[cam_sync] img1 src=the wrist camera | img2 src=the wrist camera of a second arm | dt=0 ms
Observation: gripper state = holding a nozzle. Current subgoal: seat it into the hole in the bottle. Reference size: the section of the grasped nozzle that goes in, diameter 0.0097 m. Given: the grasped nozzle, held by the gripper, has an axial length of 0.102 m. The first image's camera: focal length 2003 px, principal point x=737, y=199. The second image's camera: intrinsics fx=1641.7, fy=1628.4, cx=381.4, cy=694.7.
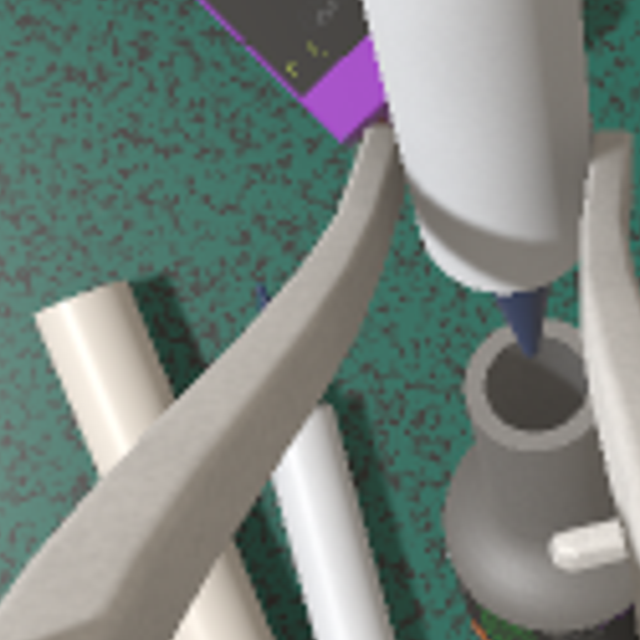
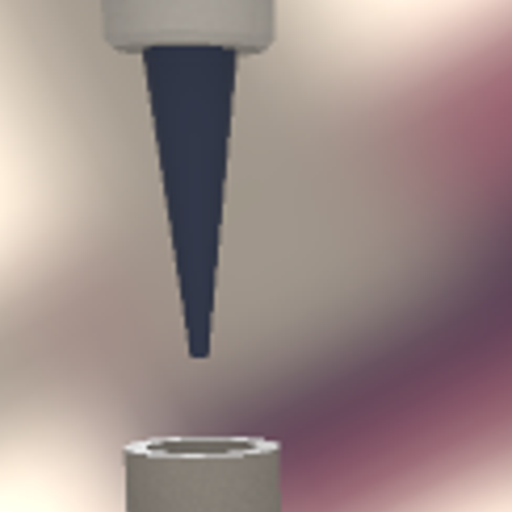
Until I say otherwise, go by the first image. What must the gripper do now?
It's lined up and straight, so push it straight in.
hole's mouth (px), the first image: x=536, y=383
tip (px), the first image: x=531, y=349
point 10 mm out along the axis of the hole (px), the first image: x=530, y=347
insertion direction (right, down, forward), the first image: [-0.02, 0.48, 0.88]
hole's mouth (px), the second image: x=202, y=446
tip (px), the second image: x=199, y=357
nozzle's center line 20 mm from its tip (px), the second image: x=193, y=161
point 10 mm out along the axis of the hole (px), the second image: x=199, y=352
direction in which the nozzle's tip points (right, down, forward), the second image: [0.00, 0.96, 0.28]
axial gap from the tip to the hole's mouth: 9 mm
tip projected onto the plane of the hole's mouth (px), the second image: x=202, y=446
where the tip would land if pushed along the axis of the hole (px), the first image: x=536, y=383
